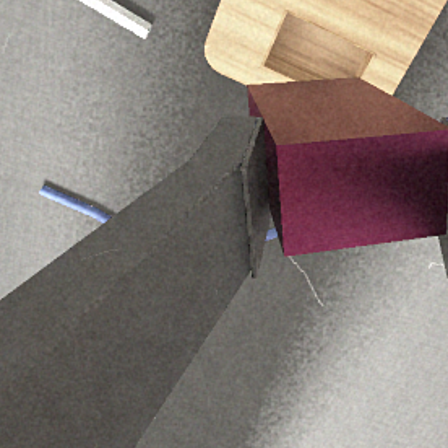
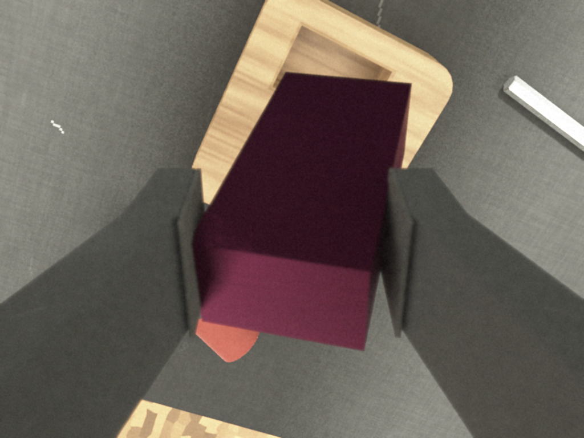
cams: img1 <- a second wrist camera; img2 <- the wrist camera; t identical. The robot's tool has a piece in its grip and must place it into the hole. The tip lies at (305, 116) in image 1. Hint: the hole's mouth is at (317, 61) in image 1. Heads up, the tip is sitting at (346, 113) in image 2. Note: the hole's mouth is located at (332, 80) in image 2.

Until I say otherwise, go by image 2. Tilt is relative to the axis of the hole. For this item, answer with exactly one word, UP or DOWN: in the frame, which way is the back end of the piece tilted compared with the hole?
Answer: DOWN

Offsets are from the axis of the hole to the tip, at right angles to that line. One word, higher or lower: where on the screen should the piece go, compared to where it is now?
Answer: lower

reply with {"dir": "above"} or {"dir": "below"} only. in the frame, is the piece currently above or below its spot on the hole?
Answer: {"dir": "above"}

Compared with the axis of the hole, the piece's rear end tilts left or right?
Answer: left

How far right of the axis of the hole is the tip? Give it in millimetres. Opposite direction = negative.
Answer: 0.5

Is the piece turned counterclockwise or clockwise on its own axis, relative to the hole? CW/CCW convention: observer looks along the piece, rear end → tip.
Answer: counterclockwise

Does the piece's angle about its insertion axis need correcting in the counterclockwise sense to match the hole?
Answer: No.
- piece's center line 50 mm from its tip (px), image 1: (352, 172)
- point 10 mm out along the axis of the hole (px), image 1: (315, 73)
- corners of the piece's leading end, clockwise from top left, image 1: (246, 84), (358, 77), (360, 146), (252, 156)
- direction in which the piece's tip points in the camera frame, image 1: [-0.25, -0.29, 0.93]
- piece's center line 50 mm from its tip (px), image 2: (295, 252)
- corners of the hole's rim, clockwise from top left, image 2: (301, 25), (392, 72), (360, 130), (272, 87)
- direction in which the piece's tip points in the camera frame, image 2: [0.25, -0.63, 0.74]
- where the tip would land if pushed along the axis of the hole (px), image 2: (333, 77)
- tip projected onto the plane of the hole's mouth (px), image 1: (316, 64)

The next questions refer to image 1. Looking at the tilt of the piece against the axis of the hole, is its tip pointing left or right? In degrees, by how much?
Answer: left, 12 degrees

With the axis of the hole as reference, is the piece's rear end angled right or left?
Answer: right
